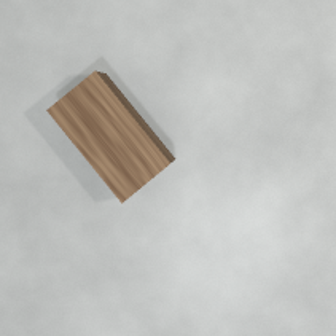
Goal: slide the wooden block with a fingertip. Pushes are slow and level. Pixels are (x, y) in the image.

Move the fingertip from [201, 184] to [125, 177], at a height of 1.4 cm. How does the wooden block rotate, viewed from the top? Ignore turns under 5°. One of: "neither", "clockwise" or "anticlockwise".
clockwise

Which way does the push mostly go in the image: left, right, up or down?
left
